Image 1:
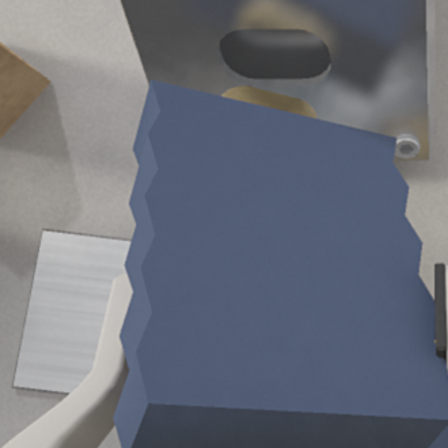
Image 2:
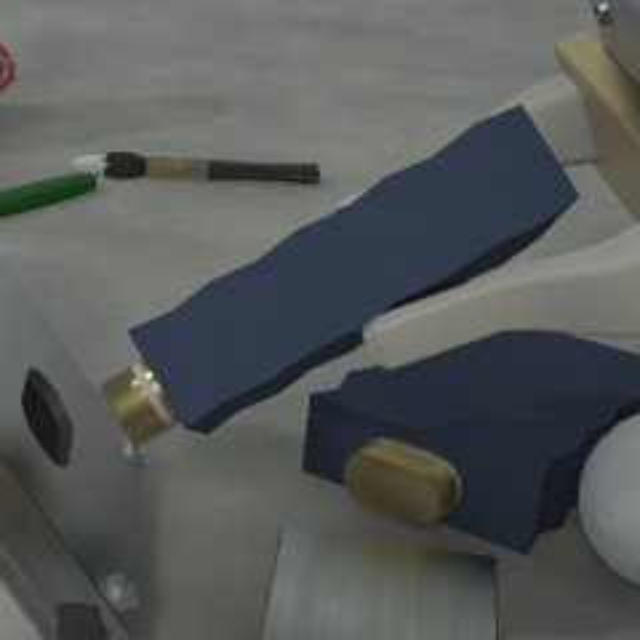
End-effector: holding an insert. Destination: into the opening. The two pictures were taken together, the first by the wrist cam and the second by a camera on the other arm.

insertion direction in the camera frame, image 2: [-0.82, 0.46, 0.34]
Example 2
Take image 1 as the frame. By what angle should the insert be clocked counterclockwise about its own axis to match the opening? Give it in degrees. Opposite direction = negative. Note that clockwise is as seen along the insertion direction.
26
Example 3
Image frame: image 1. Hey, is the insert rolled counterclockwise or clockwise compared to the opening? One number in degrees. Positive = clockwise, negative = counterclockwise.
26
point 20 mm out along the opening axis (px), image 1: (262, 120)
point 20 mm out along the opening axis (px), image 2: (152, 359)
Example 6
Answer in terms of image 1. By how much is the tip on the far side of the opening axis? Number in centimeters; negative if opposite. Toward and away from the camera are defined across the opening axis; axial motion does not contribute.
0.56
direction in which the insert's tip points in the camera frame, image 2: [-0.85, 0.50, 0.17]
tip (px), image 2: (121, 415)
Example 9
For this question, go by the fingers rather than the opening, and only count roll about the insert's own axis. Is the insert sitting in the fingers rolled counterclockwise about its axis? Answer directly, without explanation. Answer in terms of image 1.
no
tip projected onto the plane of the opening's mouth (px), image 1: (273, 80)
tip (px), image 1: (267, 112)
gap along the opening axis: 1.07 cm
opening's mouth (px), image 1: (274, 58)
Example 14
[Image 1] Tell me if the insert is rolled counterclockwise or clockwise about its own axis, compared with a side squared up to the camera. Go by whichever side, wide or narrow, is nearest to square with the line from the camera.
clockwise
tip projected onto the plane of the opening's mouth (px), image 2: (65, 445)
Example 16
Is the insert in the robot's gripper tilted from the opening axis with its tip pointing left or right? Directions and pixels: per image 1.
left
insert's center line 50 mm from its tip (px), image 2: (395, 256)
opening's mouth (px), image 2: (48, 416)
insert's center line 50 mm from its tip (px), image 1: (284, 310)
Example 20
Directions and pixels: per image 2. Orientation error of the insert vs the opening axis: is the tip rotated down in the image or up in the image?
down
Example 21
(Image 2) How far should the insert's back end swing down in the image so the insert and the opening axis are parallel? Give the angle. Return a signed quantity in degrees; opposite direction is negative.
2
